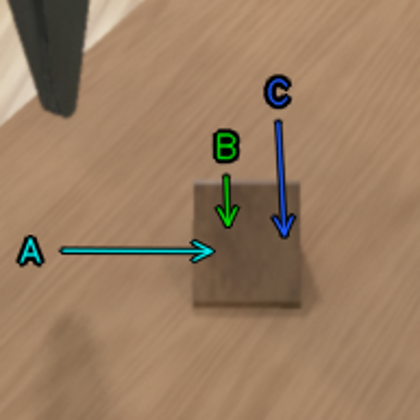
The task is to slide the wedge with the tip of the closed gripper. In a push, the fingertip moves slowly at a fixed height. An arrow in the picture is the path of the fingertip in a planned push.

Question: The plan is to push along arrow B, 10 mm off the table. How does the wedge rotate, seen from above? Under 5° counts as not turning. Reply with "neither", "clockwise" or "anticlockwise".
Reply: anticlockwise
